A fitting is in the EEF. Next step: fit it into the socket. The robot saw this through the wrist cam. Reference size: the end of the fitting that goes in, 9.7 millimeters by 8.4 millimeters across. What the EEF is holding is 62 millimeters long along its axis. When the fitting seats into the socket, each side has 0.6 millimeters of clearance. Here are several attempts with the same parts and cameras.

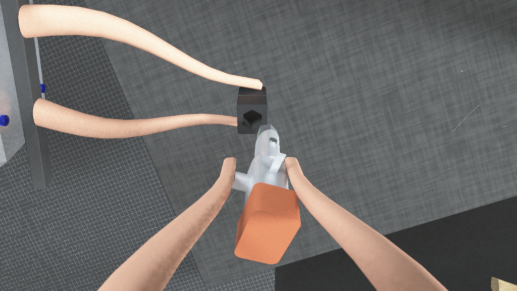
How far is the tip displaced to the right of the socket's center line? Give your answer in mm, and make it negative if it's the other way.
7.2
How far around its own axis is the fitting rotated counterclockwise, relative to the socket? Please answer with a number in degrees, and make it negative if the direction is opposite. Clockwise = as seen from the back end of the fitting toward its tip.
-18
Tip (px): (267, 131)
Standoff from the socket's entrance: 7.0 mm

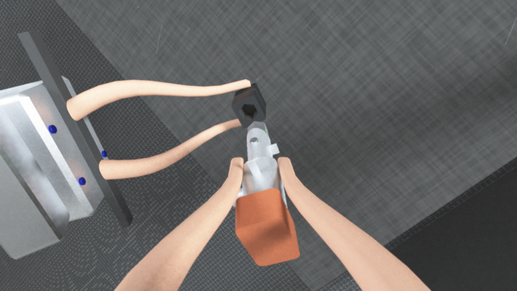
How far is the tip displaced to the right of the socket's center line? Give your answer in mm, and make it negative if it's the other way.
5.6
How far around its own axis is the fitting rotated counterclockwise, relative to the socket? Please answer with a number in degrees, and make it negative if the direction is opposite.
-6
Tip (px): (257, 128)
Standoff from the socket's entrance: 30.4 mm
